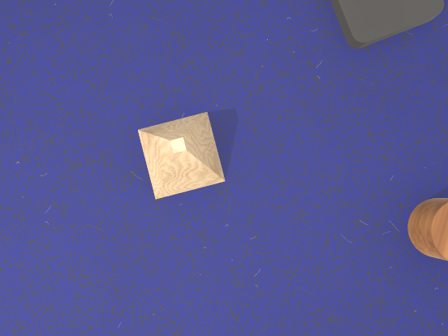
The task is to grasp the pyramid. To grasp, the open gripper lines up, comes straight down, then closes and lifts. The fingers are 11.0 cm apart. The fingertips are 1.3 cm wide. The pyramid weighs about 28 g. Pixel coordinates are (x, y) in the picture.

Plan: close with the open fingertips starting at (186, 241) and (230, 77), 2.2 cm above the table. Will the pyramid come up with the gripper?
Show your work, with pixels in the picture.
Way in: clear.
The fingers overlap it by 1.1 cm from their tips.
They meet a corner or a slope.
That's too steep for friction to hold.
Answer: No
